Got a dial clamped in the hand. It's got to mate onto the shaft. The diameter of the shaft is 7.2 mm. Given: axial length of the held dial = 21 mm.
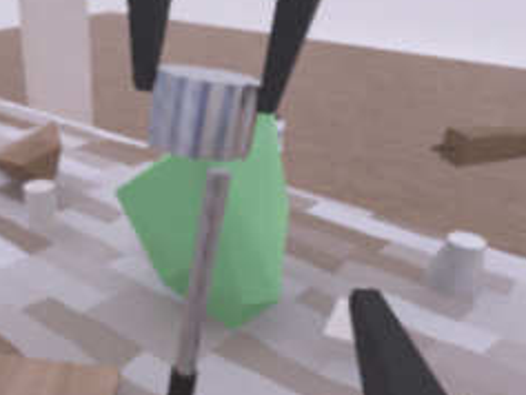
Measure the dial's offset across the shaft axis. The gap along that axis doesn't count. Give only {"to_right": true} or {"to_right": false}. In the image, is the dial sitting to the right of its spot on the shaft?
{"to_right": false}
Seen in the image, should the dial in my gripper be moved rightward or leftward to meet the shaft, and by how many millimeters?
Rightward, 7.9 mm
